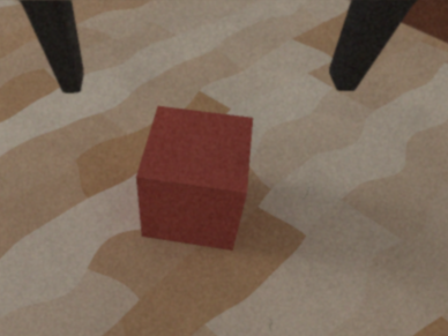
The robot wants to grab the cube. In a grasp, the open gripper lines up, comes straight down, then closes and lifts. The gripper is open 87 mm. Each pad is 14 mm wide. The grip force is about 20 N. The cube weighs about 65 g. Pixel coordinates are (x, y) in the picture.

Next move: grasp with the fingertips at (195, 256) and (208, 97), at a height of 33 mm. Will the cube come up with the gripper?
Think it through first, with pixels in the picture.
Way in: clear.
The fingers overlap it by 9 mm from their tips.
Width at the pads: 41 mm
Once gripped, the pads press on it head-on.
Weight: about 65 g
Center of mass: (195, 179), 3 mm horizontally from the middle of where it's gripped
The pads can hold that.
Answer: Yes.
